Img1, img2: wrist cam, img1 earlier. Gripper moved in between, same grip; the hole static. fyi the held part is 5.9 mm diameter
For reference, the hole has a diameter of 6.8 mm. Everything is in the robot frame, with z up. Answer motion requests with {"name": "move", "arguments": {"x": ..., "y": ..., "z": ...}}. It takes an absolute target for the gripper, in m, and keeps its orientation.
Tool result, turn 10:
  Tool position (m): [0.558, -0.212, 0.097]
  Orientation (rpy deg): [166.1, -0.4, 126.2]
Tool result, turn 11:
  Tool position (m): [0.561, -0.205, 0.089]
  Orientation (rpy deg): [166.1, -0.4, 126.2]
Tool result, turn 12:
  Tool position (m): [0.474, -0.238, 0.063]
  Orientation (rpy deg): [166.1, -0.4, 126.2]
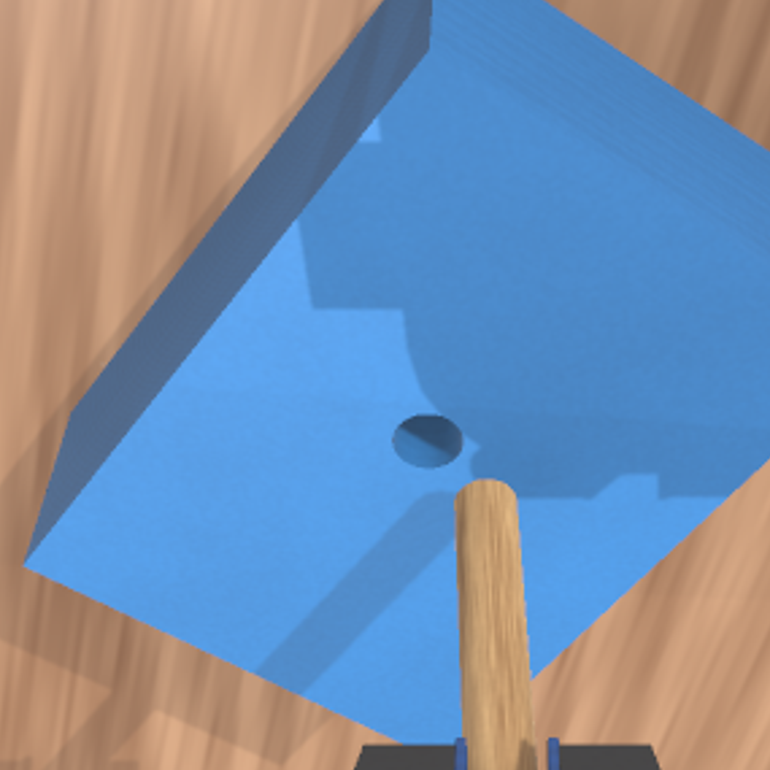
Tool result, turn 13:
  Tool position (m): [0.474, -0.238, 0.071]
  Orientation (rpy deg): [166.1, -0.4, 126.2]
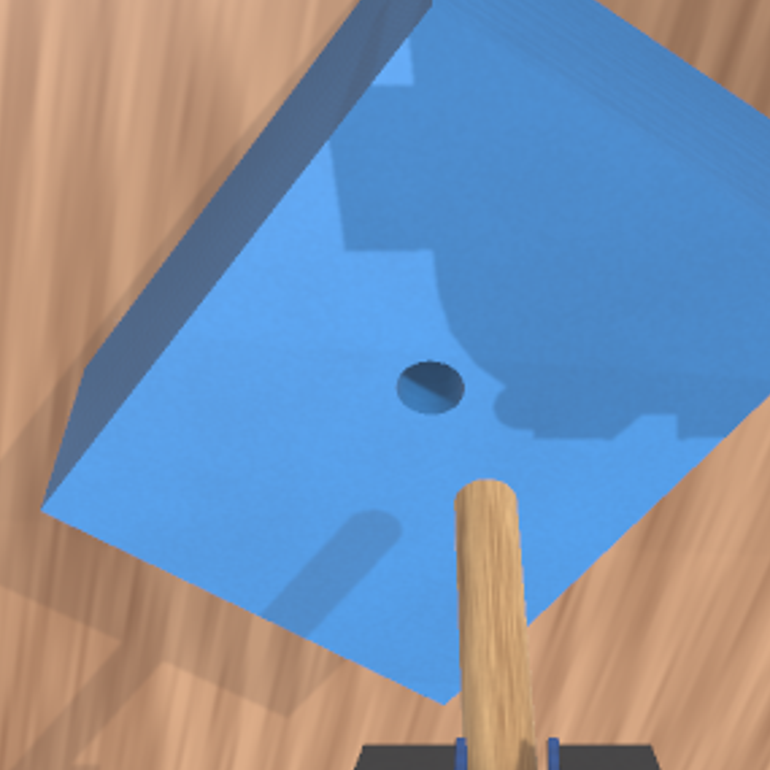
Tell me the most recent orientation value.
[166.1, -0.4, 126.2]
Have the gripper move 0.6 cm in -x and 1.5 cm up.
{"name": "move", "arguments": {"x": 0.468, "y": -0.238, "z": 0.086}}
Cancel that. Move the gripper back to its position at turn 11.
{"name": "move", "arguments": {"x": 0.561, "y": -0.205, "z": 0.089}}
